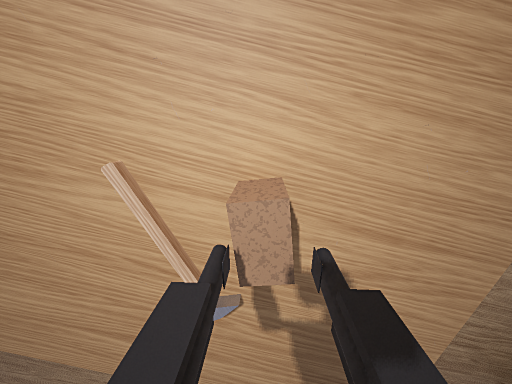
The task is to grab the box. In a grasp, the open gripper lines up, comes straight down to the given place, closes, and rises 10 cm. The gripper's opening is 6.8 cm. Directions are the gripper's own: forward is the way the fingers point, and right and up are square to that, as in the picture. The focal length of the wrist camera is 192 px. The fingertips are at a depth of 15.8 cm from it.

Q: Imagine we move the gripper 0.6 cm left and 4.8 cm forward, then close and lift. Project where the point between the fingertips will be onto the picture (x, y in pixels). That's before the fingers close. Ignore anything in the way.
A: (264, 229)

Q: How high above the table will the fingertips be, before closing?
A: 4.8 cm

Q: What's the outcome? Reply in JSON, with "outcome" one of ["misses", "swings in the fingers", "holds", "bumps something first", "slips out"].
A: {"outcome": "holds"}

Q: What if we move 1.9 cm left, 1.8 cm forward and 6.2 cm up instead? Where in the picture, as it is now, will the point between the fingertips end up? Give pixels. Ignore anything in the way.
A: (249, 179)

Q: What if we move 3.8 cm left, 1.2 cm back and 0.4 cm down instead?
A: (222, 270)
